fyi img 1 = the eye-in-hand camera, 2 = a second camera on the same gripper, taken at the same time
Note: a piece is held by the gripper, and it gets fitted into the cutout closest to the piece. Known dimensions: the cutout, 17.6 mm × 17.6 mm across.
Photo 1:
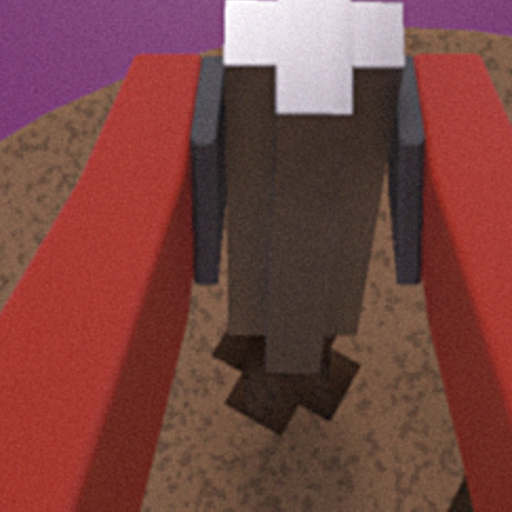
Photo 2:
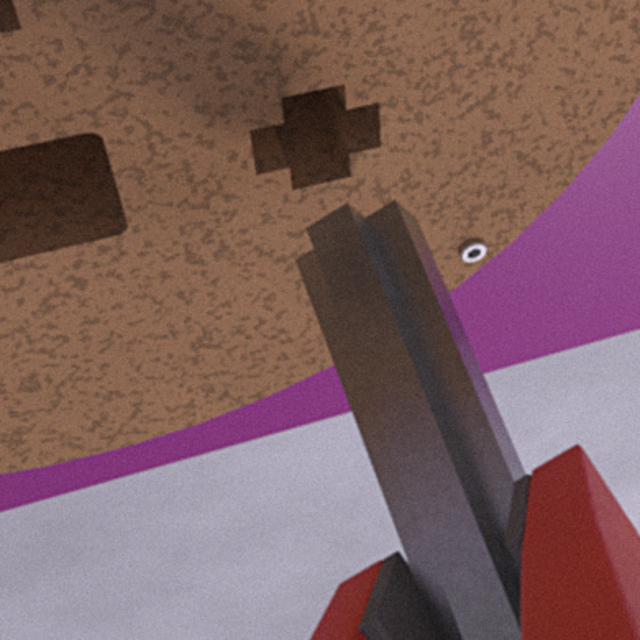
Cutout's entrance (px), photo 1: [286, 360]
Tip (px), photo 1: [292, 310]
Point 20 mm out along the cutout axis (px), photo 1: [284, 317]
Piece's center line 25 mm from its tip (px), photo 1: [299, 229]
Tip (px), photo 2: [356, 239]
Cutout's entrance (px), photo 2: [317, 139]
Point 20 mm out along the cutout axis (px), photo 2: [363, 248]
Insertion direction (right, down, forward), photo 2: [-0.39, -0.80, 0.46]
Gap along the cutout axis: 16.6 mm
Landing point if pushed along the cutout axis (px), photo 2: [319, 149]
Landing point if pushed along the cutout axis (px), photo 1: [293, 346]
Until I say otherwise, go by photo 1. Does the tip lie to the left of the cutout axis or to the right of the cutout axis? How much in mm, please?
0.9 mm right
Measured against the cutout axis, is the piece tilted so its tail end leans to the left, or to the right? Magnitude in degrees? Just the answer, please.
2° right
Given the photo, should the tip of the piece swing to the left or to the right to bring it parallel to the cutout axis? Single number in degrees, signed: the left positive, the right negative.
-2
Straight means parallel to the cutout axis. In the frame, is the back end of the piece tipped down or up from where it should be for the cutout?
up
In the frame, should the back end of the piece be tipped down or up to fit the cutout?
down
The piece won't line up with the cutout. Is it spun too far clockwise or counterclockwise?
It's spun 29° too far counterclockwise.
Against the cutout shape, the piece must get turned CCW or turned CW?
CW
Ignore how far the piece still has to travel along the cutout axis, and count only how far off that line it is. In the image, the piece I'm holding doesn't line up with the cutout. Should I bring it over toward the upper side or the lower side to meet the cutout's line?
lower
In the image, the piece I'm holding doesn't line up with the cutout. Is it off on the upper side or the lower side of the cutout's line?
upper
